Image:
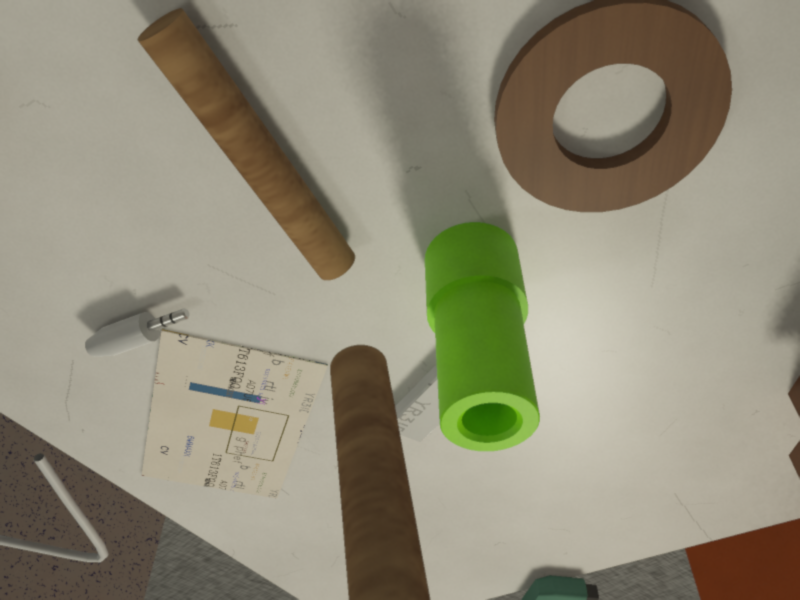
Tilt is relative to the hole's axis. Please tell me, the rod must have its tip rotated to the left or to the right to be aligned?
To the right.
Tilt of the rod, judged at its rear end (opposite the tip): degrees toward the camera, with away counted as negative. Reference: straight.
7.8°
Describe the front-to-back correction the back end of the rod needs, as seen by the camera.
Leaning away from the camera
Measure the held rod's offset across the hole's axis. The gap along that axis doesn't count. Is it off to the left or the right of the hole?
left
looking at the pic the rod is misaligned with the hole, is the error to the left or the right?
to the left
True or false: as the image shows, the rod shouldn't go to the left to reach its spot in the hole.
True
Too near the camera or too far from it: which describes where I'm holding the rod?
Too near the camera.
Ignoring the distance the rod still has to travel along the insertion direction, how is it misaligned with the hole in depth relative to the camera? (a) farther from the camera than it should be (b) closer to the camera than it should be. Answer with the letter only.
b
